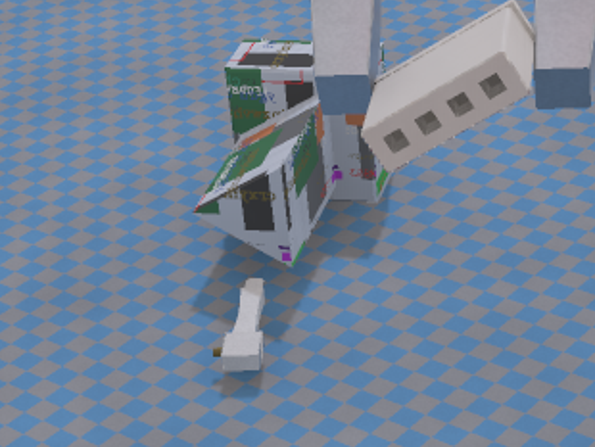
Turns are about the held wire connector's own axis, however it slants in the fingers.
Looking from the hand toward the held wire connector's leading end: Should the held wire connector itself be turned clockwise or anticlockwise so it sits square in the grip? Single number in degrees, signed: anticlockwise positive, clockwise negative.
30
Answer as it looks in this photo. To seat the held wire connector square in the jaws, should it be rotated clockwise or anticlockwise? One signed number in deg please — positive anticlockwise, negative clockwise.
-30
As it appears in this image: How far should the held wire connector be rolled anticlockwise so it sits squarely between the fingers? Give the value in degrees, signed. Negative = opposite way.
-30
